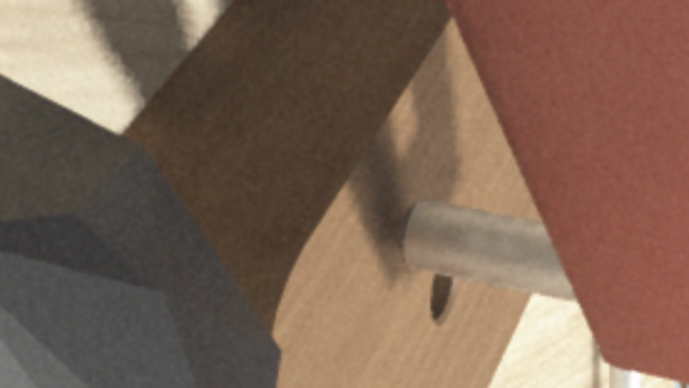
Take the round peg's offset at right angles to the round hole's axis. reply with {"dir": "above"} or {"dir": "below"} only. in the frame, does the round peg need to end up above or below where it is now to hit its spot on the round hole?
{"dir": "below"}
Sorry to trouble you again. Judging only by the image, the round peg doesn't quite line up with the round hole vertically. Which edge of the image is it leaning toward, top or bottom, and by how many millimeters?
Top, 4.5 mm
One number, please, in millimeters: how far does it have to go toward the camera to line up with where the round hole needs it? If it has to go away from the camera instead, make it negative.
-20.4 mm
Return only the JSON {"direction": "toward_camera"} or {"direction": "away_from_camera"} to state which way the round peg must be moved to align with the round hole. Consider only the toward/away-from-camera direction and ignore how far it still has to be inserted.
{"direction": "away_from_camera"}
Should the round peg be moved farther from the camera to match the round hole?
Yes
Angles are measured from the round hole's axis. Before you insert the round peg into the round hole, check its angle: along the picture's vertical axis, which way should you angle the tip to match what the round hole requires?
Down
